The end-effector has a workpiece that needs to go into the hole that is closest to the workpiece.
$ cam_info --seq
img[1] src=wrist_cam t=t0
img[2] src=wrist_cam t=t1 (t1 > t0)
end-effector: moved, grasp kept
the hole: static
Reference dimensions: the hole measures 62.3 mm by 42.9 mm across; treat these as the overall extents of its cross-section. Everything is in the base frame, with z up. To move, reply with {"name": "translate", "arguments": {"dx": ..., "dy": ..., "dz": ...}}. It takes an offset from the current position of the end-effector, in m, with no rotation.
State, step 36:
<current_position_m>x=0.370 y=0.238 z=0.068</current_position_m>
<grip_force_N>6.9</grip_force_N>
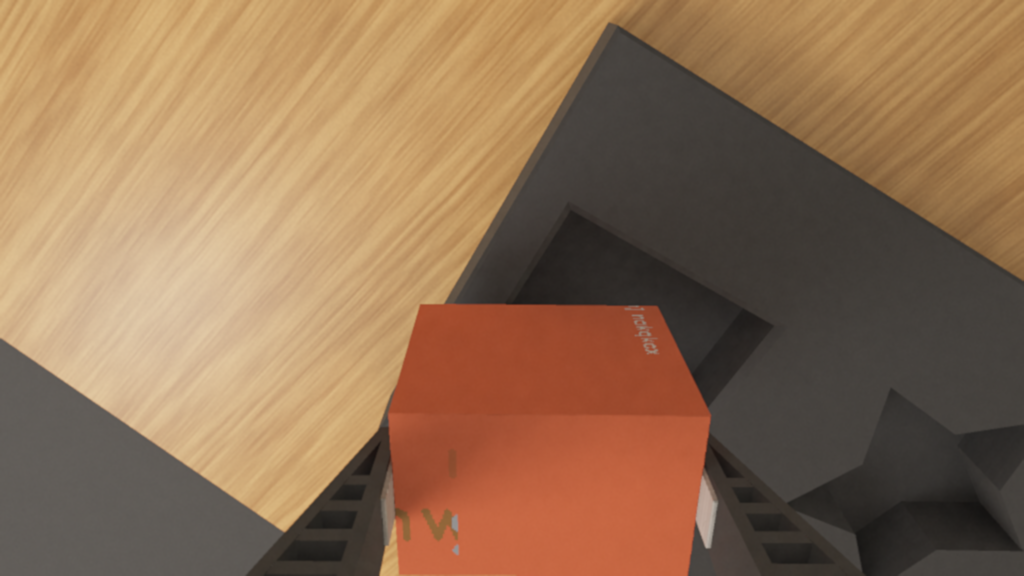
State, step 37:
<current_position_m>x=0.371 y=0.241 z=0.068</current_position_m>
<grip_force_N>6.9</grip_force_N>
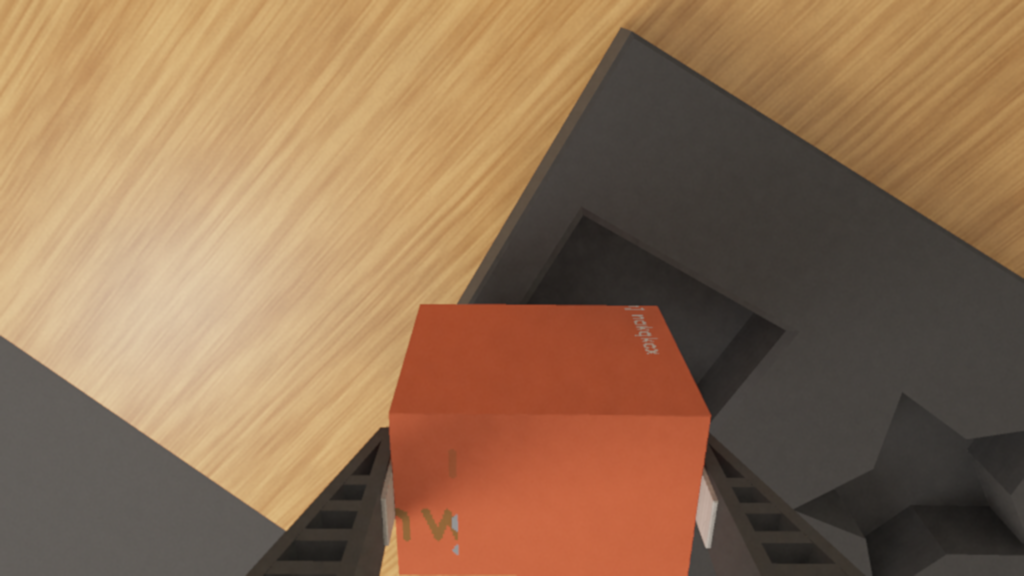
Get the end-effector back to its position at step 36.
{"name": "translate", "arguments": {"dx": -0.001, "dy": -0.003, "dz": 0.000}}
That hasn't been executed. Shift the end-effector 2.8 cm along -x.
{"name": "translate", "arguments": {"dx": -0.028, "dy": 0.000, "dz": 0.000}}
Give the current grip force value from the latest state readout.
6.9 N
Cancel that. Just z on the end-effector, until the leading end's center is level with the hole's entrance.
{"name": "translate", "arguments": {"dx": 0.000, "dy": 0.000, "dz": -0.013}}
